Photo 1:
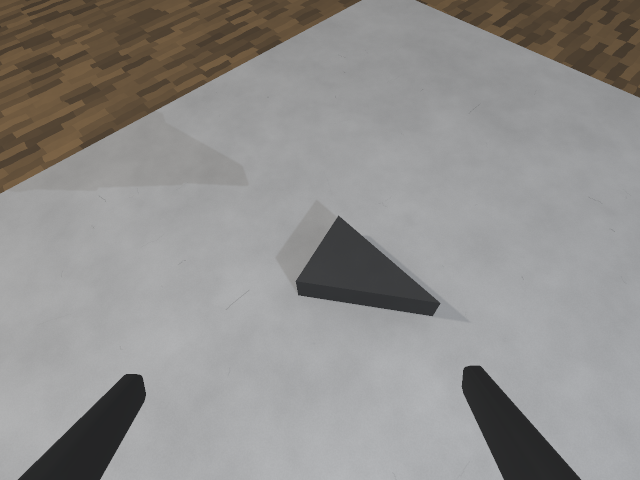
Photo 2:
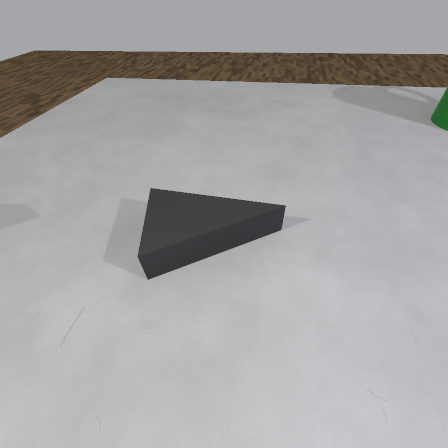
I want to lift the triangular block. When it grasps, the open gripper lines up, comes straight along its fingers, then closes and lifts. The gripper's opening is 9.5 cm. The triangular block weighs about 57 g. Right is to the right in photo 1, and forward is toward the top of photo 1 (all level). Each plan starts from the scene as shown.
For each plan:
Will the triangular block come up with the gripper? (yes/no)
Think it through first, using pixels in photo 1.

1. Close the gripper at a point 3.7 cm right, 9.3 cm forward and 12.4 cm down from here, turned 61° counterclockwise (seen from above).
Open fingertips: [341, 340] and [395, 231]
Their height above the table: 0.8 cm
Way in: clear.
The fingers overlap it by 2.9 cm from their tips.
Width at the pads: 3.3 cm
Once gripped, the pads press on it about 20° from head-on.
Weight: about 57 g
Center of mass: [355, 271]
The pads can hold that.
Answer: yes

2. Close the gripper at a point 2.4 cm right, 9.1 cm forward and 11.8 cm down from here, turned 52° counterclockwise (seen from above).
Open fingertips: [310, 335] and [388, 234]
Their height above the table: 1.4 cm
Way in: clear.
The fingers overlap it by 2.0 cm from their tips.
Width at the pads: 4.0 cm
Once gripped, the pads press on it about 20° from head-on.
Weight: about 57 g
Center of mass: [355, 271]
The pads can hold that.
Answer: yes

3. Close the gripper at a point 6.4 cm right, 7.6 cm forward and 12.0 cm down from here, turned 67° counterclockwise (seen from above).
Open fingertips: [392, 370] and [429, 246]
Their height above the table: 1.2 cm
Way in: clear.
The fingers overlap it by 1.9 cm from their tips.
Width at the pads: 1.1 cm
Once gripped, the pads press on it about 20° from head-on.
Weight: about 57 g
Center of mass: [355, 271]
The pads can hold that.
Answer: yes

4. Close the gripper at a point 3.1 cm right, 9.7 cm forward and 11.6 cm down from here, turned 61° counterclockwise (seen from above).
Open fingertips: [330, 331] and [387, 221]
Their height above the table: 1.6 cm
Way in: clear.
The fingers overlap it by 1.6 cm from their tips.
Width at the pads: 3.8 cm
Once gripped, the pads press on it about 20° from head-on.
Weight: about 57 g
Center of mass: [355, 271]
The pads can hold that.
Answer: yes

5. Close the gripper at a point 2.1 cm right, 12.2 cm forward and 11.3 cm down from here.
Open fingertips: [281, 241] and [412, 237]
Their height above the table: 1.9 cm
Way in: clear.
The fingers overlap it by 1.2 cm from their tips.
They meet a corner or a slope.
That's too steep for friction to hold.
Answer: no
